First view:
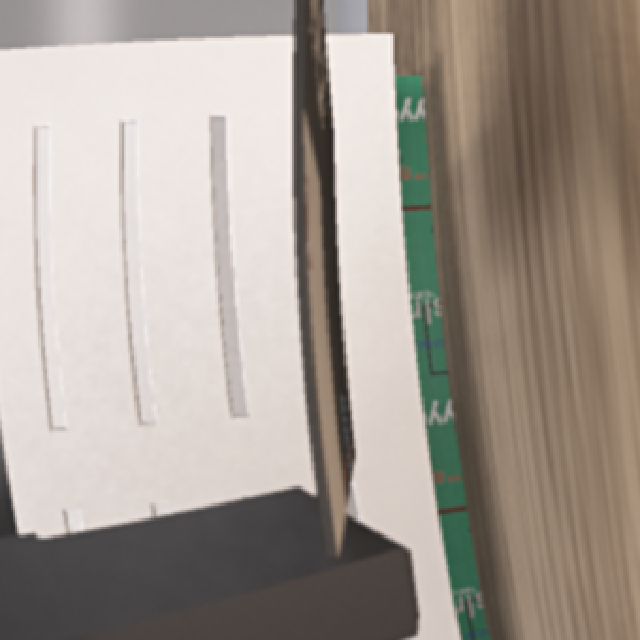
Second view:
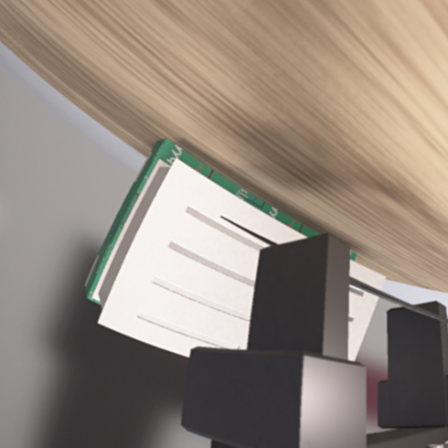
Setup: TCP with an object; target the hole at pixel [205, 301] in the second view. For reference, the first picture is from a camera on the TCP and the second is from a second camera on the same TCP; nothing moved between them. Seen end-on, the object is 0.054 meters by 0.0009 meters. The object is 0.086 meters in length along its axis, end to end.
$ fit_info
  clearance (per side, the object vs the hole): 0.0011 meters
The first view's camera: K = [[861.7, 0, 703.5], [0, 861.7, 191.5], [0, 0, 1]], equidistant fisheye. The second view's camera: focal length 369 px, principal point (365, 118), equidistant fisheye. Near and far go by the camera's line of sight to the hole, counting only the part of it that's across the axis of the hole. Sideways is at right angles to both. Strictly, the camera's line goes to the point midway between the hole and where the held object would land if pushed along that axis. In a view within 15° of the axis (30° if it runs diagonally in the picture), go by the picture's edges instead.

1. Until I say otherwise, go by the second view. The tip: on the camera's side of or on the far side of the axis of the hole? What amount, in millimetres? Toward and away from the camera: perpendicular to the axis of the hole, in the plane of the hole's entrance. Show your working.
Tip at (270, 244), hole at (205, 301)
Gap along the axis ≈ 21.1 mm
Pushed straight in, it lands at (248, 237)
Its miss has a component of 7.0 px away from the camera
Scale that way ≈ 1.85 px/mm
Offset = 7.0 / 1.85 = 3.8 mm
Answer: Far side, 3.8 mm
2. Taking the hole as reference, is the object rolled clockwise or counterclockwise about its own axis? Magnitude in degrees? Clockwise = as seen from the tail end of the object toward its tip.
Clockwise, 2 degrees
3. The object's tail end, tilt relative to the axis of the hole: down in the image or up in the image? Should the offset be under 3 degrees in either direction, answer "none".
Down
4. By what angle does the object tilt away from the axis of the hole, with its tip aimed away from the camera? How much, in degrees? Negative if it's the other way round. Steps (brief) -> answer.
If it were straight, the object would be seen about 32° from end-on
It's seen about 28° from end-on
Its tail end leans 32 - 28 = 4° towards the camera, so its tip points away from the camera
Answer: 4
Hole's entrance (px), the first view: (132, 270)
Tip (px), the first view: (338, 290)
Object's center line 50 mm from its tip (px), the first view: (323, 242)
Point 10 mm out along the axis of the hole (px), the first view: (122, 266)
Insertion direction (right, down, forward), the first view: [-0.45, 0.15, 0.88]
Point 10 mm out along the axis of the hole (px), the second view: (213, 308)
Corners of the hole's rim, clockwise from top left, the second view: (154, 276), (253, 316), (250, 321), (152, 281)
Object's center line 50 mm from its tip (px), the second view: (333, 274)
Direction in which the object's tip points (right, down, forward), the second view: [-0.63, 0.08, 0.77]
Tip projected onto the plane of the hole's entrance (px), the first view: (333, 295)
